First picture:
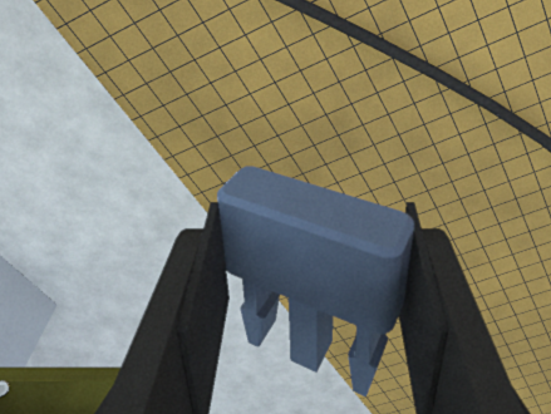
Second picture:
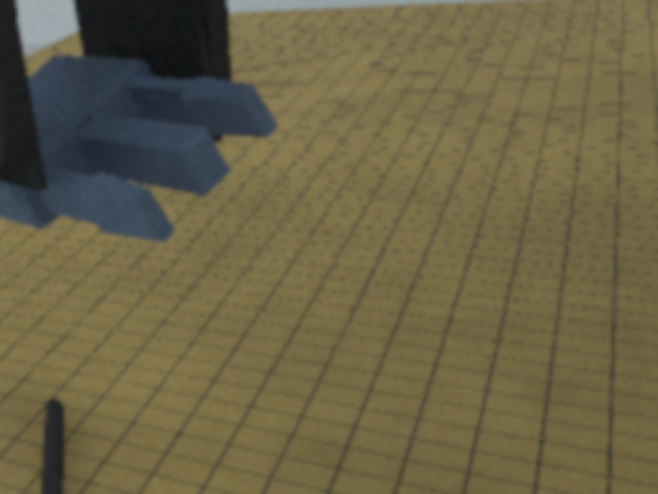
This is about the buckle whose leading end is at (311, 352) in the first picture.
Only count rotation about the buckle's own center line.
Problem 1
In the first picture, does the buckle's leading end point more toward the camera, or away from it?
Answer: away
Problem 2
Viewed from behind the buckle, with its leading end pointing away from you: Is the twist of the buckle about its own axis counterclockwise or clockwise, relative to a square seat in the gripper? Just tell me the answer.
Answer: clockwise
